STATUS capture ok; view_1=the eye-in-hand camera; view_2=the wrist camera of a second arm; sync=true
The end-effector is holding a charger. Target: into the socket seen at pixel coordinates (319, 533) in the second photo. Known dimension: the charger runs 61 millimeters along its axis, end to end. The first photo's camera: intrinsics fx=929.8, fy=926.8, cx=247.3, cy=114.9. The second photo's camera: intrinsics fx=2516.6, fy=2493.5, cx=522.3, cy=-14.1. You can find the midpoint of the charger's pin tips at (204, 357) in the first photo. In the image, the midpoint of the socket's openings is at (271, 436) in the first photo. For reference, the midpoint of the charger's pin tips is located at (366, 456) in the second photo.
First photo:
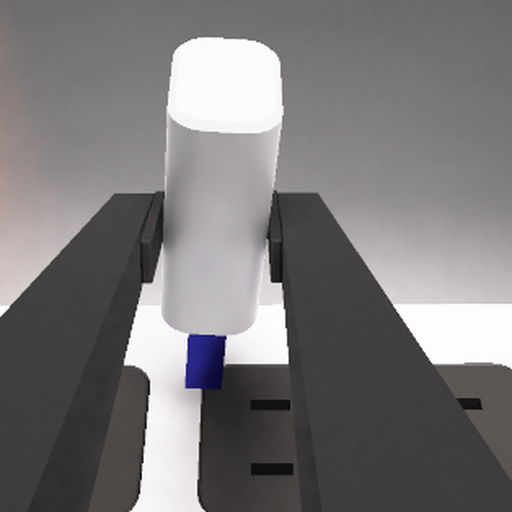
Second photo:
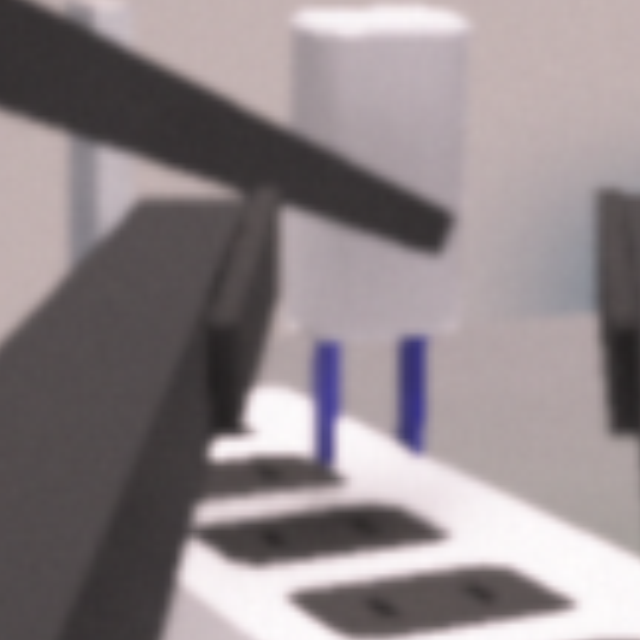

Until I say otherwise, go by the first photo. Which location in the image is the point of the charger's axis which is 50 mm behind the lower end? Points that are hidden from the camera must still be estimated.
(221, 138)
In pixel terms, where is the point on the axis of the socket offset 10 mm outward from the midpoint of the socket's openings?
(271, 400)
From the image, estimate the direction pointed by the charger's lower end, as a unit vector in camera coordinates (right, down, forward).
[-0.08, 0.80, 0.59]
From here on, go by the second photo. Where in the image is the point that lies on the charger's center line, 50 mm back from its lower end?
(378, 96)
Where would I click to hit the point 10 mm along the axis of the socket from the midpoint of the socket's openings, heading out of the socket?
(318, 457)
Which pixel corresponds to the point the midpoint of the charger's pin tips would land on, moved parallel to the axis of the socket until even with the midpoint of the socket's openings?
(367, 502)
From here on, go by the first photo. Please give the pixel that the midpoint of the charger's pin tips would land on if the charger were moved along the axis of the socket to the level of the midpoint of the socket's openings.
(205, 379)
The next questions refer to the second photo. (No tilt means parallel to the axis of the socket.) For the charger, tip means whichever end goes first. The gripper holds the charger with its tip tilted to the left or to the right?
The tip is tilted to the left.
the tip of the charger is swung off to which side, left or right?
left
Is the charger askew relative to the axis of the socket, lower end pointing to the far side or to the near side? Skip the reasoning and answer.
far side
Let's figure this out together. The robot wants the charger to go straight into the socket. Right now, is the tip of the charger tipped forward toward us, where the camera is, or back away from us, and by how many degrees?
Back away from us, 4 degrees.
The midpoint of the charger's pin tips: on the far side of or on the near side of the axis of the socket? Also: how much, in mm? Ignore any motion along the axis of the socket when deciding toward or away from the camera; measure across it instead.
far side, 15.5 mm
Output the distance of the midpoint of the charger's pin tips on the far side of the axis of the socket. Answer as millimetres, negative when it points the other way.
15.5
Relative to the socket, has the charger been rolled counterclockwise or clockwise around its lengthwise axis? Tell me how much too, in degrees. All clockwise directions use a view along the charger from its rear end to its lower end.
0°
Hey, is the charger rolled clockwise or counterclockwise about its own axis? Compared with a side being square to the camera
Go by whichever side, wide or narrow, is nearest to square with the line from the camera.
counterclockwise
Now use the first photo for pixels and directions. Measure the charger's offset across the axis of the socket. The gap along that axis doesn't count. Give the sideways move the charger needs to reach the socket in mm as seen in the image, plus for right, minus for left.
+11.6 mm
